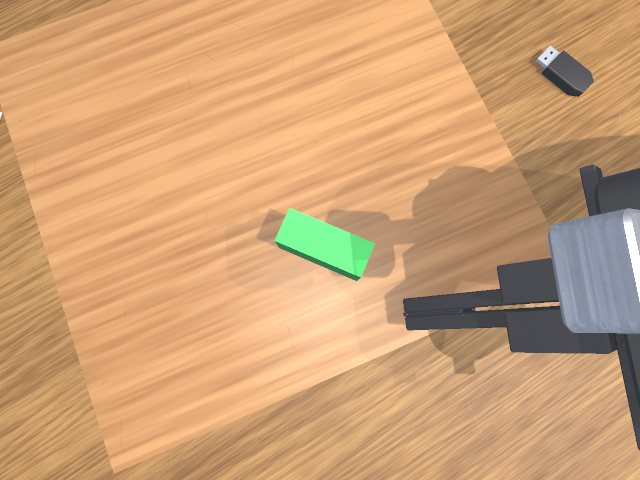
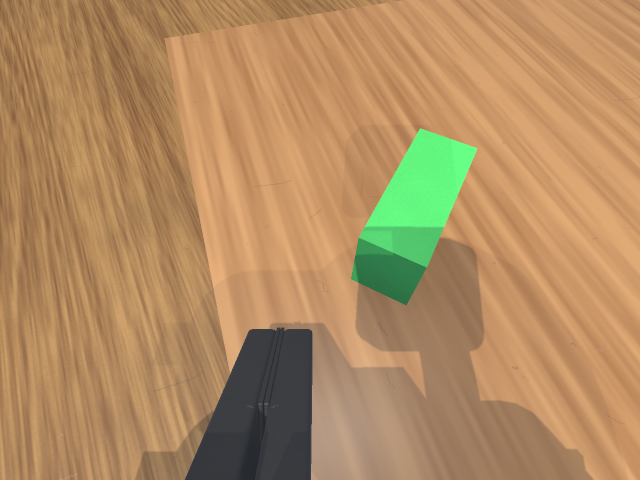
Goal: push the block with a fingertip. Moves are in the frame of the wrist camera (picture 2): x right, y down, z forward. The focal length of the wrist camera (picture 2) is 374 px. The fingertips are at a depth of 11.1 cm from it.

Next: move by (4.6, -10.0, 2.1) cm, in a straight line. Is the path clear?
No.
